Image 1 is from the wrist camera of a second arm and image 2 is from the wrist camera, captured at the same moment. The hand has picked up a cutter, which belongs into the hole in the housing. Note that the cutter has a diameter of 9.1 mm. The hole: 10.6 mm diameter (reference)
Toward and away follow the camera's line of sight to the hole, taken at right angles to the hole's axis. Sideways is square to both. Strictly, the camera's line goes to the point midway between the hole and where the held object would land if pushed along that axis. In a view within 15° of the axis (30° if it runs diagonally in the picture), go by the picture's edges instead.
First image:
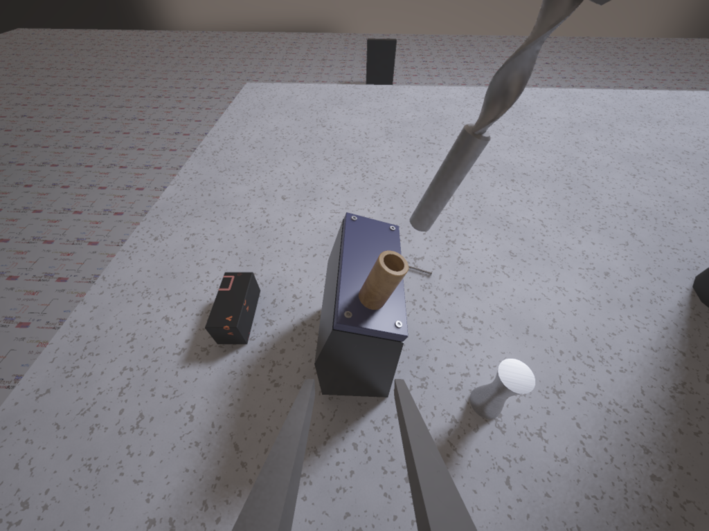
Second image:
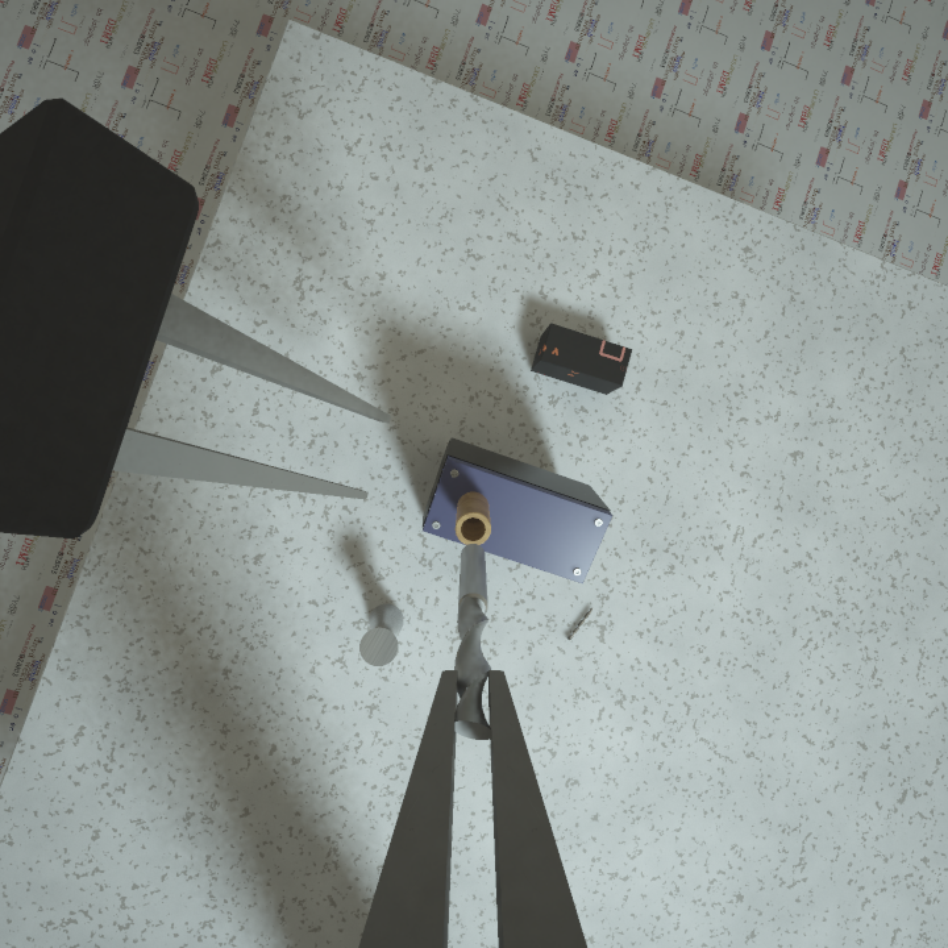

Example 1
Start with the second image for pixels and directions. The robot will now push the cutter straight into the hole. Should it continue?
No. Shift the cutter 0.001 m nearer to the camera. Then guide it straight in.
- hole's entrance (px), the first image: x=393, y=262
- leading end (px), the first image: x=418, y=225
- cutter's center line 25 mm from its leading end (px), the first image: x=451, y=173
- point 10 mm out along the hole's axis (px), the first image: x=402, y=248
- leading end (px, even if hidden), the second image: x=473, y=553
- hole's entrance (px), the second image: x=473, y=529
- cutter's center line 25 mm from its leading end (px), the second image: x=473, y=583
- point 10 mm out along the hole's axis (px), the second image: x=473, y=538
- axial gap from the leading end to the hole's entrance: 0.025 m
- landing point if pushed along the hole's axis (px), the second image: x=473, y=530
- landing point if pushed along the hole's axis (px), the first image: x=395, y=262
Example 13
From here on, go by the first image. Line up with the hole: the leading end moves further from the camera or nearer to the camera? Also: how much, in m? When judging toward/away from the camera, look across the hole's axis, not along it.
0.000 m
